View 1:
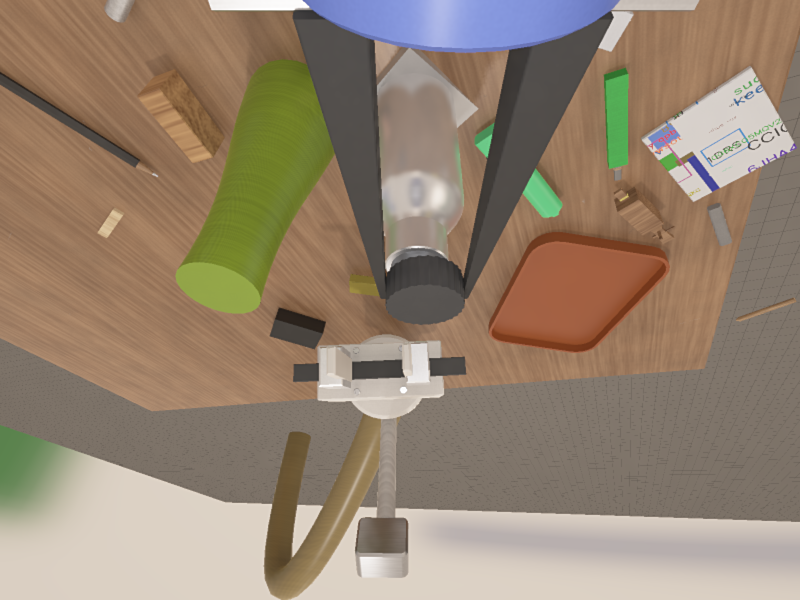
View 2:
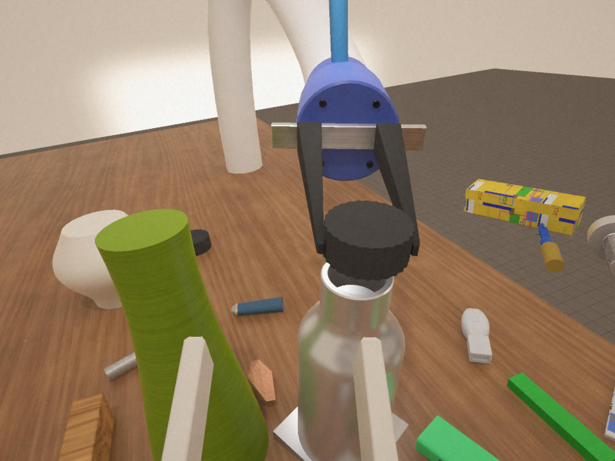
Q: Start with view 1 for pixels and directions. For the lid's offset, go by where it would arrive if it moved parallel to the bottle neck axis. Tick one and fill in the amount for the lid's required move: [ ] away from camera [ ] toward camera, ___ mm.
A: Away from camera, 3 mm

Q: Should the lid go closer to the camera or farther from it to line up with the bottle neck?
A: Farther

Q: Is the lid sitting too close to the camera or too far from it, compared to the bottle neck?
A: Too close

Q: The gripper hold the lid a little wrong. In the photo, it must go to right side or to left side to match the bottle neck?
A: Left side

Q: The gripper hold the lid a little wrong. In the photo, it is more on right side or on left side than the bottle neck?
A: Right side

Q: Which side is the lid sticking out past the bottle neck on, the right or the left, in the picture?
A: right
